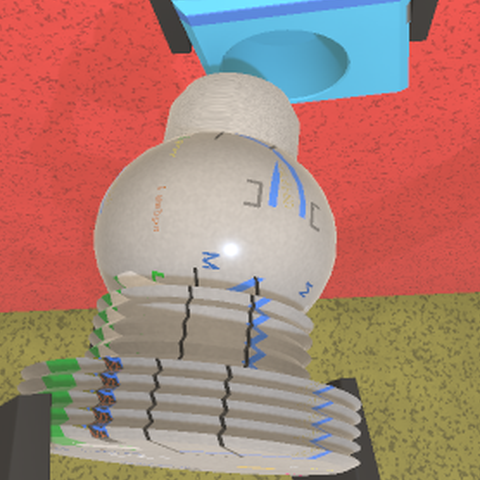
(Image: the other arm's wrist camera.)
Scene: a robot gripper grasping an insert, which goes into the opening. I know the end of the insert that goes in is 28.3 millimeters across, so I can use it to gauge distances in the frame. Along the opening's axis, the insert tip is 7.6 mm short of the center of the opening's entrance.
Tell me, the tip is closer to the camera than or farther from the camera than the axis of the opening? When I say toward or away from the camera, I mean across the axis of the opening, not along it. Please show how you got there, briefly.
Tip at (237, 103), opening at (285, 68)
Gap along the axis ≈ 7.6 mm
Pushed straight in, it lands at (237, 74)
Its miss has a component of 4.2 px farther from the camera
Scale that way ≈ 2.4 px/mm
Offset = 4.2 / 2.4 = 1.8 mm
=> farther
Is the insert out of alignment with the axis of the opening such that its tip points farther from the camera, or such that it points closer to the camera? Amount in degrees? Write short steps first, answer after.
If it were straight, the insert would be seen about 60° from end-on
It's seen about 58° from end-on
Its back end leans 60 - 58 = 2° closer to the camera, so its tip points farther from the camera
=> 2° farther
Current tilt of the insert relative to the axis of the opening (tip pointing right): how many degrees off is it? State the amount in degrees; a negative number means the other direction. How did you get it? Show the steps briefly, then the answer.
Tip at (237, 103)
50 mm back along its center line: (204, 332)
If it were straight, that would be at (240, 335)
The difference has a component of 35.6 px left
At about 5.47 px/mm, that's 35.6 / 5.47 = 6.5 mm
Its back end leans asin(6.5 / 50) = 7° that way, so its tip points right
=> 7
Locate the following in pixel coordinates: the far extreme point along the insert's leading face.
(239, 129)
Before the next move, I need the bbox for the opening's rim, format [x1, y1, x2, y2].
[222, 31, 348, 100]
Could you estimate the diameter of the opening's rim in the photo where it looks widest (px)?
126
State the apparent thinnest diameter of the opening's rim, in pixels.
69
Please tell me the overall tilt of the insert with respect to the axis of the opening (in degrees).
8
